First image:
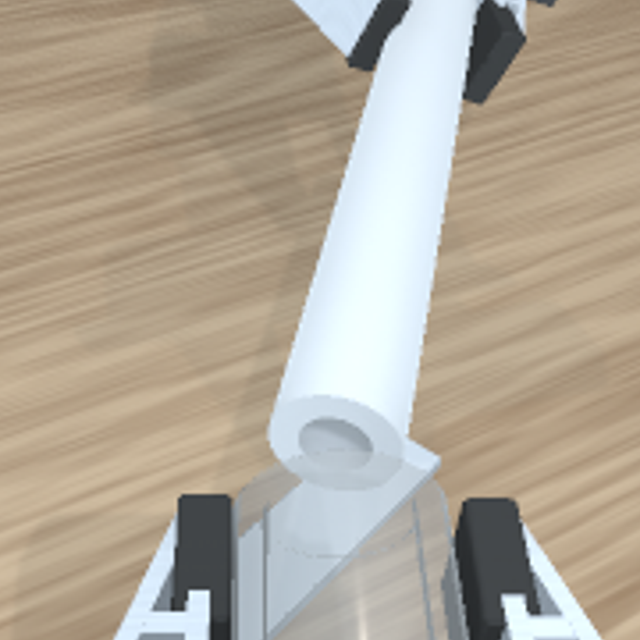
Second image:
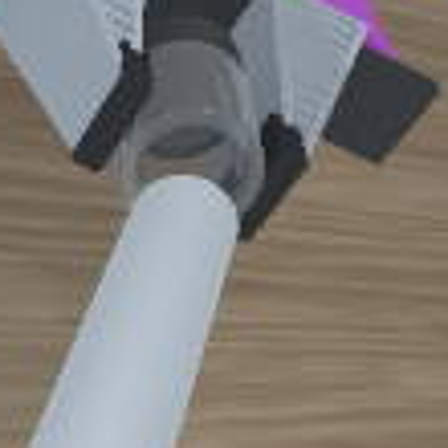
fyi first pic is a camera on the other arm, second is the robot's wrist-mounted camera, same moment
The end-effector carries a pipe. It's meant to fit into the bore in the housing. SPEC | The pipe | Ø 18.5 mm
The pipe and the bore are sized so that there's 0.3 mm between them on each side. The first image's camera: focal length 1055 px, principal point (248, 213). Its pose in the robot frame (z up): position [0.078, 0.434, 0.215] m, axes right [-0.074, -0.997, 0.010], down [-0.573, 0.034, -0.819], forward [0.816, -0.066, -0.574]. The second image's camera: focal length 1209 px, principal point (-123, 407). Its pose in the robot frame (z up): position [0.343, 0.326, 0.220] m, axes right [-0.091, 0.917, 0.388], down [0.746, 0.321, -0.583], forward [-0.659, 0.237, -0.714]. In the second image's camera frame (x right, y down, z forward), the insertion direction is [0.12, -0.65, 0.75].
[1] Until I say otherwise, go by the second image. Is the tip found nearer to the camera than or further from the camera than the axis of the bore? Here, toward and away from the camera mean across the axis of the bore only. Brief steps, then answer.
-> The second image: tip at (183, 222), bore at (189, 175)
The first image: tip at (335, 444), bore at (339, 512)
Let g be the gap along the axis, d the offset away from the second image's camera, and s the offset to the right in the second image
s ≈ -2.0 mm
In the second image it looks 7.9 mm out along the axis: 0.51 g + 0.86 d + 0.01 s = 7.9
In the first image it looks 8.8 mm out along the axis: 0.84 g - 0.38 d + 0.39 s = 8.8
Solving: g = 12.3 mm, d = 1.9 mm
So: Further
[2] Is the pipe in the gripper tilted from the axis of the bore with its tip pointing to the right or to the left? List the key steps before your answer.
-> Tip at (183, 222)
50 mm back along its center line: (123, 389)
If it were straight, that would be at (207, 410)
The difference has a component of 80.2 px to the left
At about 7.08 px/mm, that's 80.2 / 7.08 = 11.3 mm
Its tail end leans asin(11.3 / 50) = 13° that way, so its tip points to the right
So: Right
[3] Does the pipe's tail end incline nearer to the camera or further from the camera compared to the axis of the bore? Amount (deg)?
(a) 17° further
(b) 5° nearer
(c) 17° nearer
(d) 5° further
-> b
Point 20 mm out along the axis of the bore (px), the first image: (330, 386)
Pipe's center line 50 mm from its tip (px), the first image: (385, 226)
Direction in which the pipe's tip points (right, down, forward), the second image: [0.36, -0.60, 0.72]
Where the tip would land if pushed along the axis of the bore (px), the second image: (179, 186)
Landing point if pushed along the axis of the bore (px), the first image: (340, 525)
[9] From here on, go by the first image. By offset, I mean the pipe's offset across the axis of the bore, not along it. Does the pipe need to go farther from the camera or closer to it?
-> Closer to the camera, by 2.7 mm.
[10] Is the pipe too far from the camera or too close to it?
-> Too far from the camera, by 2.7 mm.
